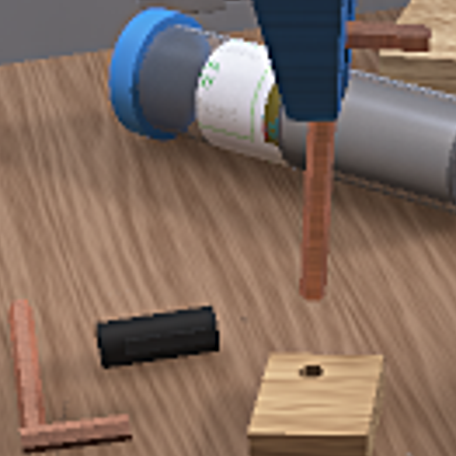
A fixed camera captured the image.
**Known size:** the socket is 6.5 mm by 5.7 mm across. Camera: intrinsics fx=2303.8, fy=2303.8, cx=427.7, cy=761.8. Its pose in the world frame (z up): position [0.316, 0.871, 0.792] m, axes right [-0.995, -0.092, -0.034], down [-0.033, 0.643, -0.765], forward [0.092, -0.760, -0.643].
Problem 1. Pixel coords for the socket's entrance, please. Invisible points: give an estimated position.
[311, 372]

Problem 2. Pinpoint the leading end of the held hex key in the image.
[312, 296]

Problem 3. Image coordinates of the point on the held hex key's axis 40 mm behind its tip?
[321, 133]

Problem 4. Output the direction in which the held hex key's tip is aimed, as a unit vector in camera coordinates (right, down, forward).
[-0.08, 0.75, 0.65]

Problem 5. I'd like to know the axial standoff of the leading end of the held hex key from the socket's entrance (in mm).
16.6 mm

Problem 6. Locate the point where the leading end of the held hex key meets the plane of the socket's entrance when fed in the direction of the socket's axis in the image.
[317, 359]

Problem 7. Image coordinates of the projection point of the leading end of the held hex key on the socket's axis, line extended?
[306, 308]

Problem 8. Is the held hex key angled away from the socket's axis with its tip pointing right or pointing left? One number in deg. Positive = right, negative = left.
-6

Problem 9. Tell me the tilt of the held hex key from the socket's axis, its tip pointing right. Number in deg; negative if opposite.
-6

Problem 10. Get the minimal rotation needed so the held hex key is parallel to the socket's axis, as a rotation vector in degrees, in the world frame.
[0, 7, 0]

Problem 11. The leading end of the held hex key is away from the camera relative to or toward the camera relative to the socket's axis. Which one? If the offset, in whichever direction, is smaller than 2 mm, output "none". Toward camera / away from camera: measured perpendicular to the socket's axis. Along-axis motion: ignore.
away

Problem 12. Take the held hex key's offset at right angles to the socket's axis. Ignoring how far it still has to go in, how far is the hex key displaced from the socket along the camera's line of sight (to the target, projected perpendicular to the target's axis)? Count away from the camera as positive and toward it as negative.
+5.5 mm

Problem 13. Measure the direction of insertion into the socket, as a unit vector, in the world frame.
[0.00, 0.00, -1.00]

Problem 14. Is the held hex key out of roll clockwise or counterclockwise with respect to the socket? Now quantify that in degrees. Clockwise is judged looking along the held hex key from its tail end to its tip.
Hard to tell from this view: somewhere between 12° clockwise and 49° counterclockwise. A closer look or another angle would help.
